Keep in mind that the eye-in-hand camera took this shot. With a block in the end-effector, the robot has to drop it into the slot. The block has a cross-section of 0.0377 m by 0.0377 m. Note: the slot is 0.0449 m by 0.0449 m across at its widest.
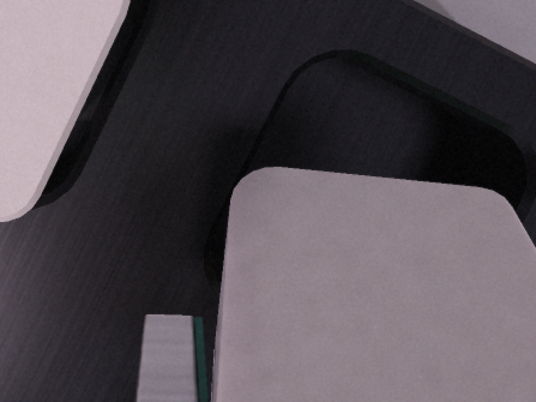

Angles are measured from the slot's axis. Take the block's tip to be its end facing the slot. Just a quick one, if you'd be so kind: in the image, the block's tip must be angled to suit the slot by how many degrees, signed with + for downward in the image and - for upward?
+16°
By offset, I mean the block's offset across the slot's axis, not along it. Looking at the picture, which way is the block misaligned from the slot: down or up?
Down
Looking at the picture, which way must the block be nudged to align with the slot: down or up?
Up
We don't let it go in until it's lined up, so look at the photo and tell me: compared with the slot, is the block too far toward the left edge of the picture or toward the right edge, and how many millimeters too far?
Toward the left edge, 9 mm
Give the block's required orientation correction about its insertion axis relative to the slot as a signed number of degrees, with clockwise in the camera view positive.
23°
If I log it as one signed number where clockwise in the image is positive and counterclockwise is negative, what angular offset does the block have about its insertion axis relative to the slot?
-23°
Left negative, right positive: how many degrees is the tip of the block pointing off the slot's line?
10°
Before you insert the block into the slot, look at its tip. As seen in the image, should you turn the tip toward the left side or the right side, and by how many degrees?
The left side, 10 degrees
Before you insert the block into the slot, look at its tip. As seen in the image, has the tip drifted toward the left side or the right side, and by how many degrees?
The right side, 10 degrees
